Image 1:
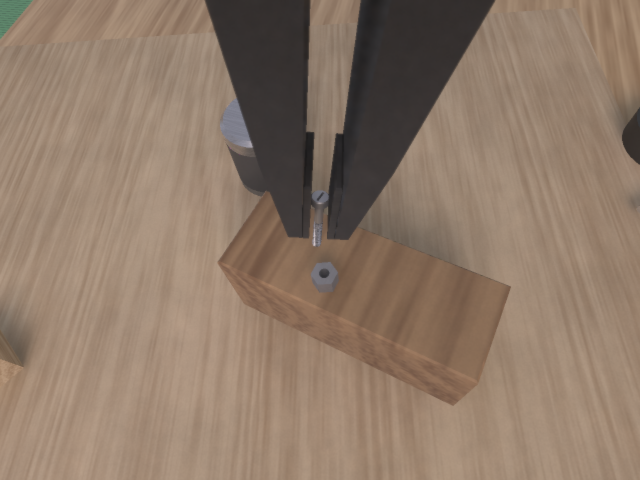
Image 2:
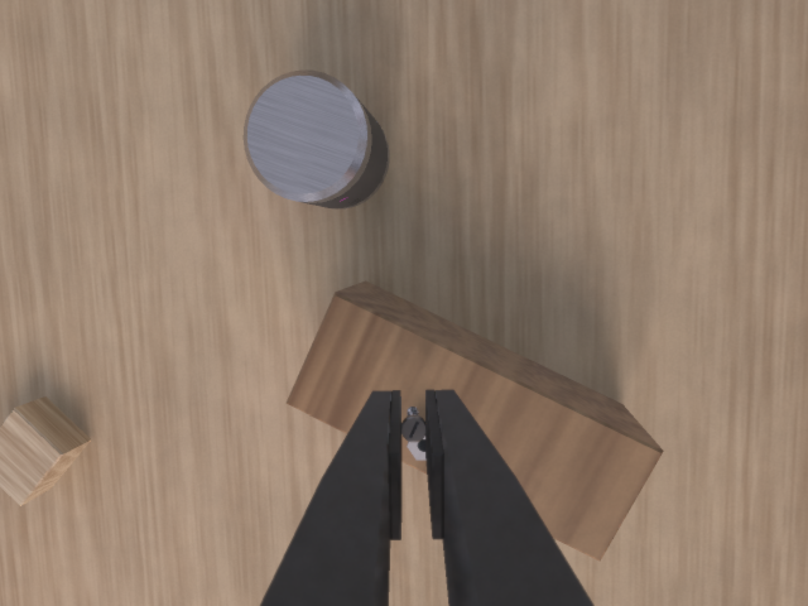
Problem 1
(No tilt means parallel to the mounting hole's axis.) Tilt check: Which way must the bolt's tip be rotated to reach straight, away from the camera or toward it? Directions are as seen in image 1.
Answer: The tip must be rotated 7° away from the camera.
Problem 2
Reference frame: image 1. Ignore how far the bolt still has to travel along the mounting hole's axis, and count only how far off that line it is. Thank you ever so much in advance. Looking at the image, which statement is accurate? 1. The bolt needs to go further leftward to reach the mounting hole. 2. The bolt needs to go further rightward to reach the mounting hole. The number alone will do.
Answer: 2
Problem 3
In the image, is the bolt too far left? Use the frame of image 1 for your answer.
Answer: Yes
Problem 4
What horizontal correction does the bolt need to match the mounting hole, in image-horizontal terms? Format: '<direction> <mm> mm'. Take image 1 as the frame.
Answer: right 1 mm
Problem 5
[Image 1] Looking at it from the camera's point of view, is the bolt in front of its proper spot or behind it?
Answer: behind
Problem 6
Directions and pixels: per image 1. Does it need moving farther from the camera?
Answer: No.
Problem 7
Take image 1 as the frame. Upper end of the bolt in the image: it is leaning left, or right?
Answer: right
